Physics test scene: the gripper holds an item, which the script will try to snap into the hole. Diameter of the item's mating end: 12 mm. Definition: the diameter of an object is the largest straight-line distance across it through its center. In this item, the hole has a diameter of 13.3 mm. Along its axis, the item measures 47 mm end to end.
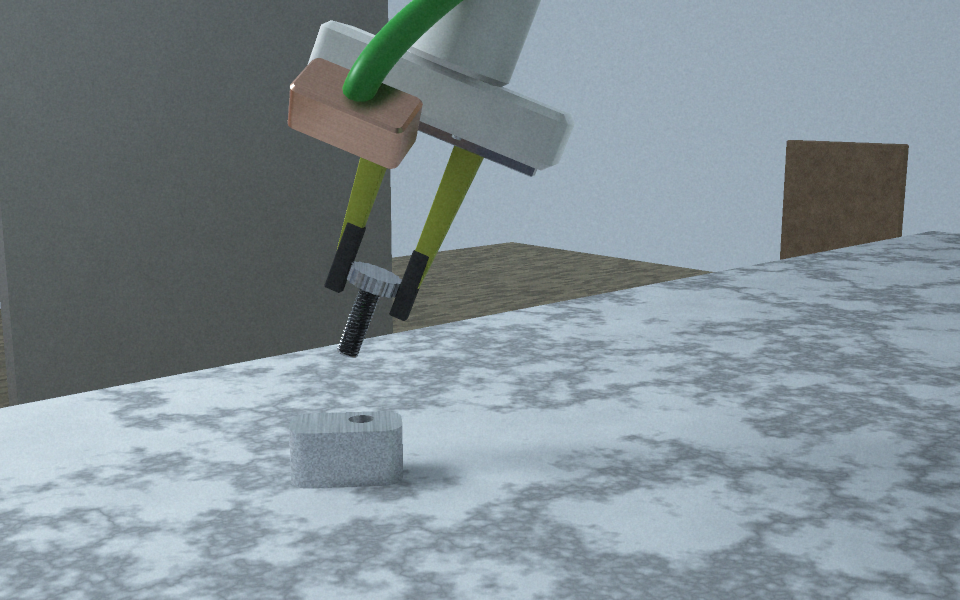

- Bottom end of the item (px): [347, 353]
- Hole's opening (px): [361, 418]
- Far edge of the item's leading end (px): [347, 350]
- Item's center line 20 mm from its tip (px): [359, 319]
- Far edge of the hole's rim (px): [361, 415]
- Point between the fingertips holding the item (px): [365, 302]
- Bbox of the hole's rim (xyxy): [348, 415, 374, 422]
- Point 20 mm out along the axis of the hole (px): [360, 381]
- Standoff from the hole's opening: 30.0 mm
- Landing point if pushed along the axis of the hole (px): [348, 407]
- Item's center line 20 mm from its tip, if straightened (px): [346, 316]
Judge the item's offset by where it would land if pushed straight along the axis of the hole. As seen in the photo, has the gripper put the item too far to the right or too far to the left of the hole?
It has put it too far to the left.
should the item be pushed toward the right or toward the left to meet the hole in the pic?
toward the right
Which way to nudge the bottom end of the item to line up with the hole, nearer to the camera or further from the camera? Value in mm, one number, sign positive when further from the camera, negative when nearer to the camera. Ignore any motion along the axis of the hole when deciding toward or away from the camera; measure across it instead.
-21.0
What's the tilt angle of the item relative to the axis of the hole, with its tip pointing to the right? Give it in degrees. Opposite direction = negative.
-20.6
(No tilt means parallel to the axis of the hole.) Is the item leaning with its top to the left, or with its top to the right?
Top to the right
